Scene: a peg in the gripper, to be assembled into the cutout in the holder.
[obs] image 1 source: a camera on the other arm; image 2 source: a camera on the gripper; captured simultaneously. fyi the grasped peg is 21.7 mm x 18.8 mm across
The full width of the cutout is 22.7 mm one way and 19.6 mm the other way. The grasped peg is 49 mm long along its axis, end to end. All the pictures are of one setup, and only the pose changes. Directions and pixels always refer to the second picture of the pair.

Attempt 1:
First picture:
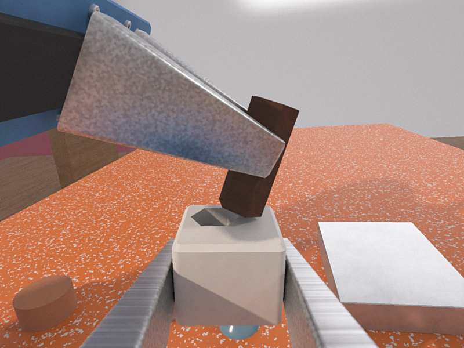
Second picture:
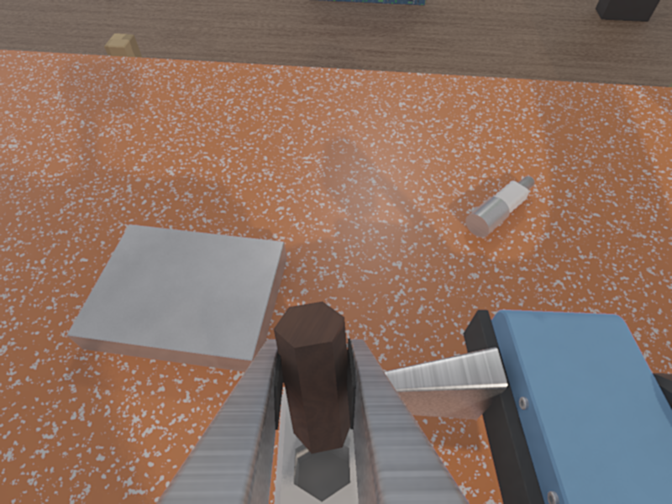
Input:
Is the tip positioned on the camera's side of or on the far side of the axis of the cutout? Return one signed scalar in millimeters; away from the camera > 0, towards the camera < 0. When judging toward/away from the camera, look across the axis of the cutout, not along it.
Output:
11
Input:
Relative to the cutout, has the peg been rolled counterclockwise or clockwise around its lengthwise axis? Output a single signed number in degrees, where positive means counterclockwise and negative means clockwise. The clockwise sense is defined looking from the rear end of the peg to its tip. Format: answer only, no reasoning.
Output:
-20
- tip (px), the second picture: (323,427)
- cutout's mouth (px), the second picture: (322,465)
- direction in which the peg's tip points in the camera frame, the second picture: [0.07, 0.85, 0.52]

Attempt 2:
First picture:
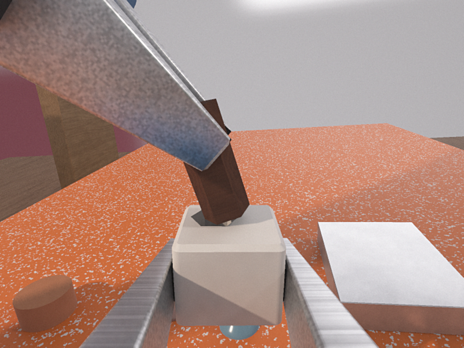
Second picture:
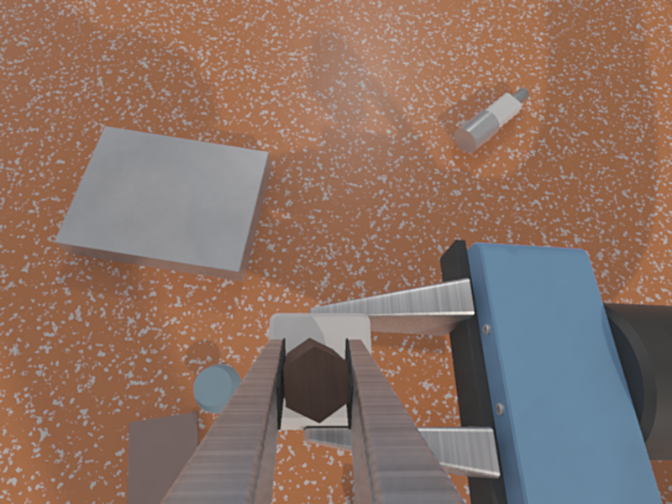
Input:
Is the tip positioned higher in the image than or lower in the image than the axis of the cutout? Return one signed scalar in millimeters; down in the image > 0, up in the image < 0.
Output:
-6
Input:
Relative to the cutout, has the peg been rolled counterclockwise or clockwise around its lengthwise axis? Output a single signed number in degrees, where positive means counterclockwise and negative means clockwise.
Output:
5
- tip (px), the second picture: (311,364)
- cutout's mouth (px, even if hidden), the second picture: (305,381)
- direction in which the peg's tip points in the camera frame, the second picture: [-0.09, 0.15, 0.98]

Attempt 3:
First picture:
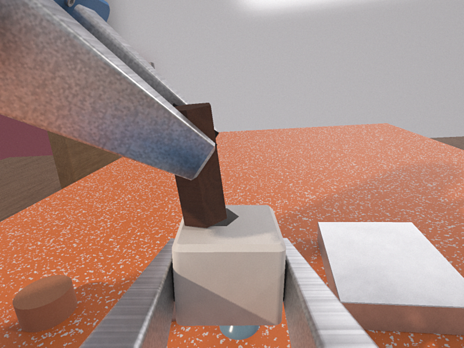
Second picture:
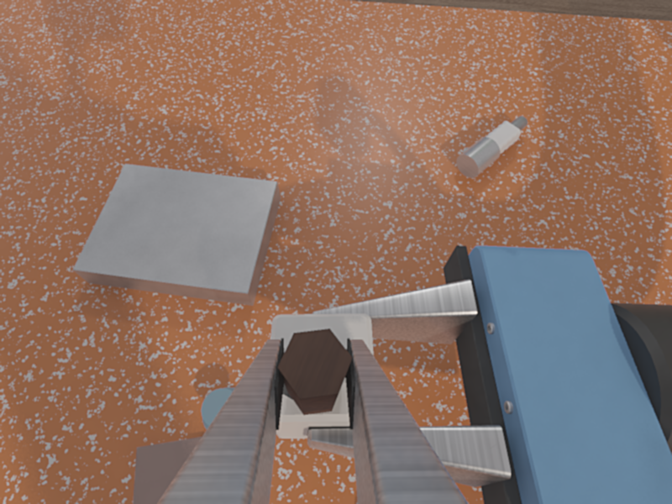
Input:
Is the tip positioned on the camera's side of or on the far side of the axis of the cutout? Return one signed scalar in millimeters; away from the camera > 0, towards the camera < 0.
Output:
-5
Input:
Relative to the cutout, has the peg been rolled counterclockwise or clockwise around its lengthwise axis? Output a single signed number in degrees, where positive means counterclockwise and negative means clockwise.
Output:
-23
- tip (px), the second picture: (315,388)
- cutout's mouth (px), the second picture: (307,378)
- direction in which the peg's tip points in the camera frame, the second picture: [-0.05, 0.44, 0.90]
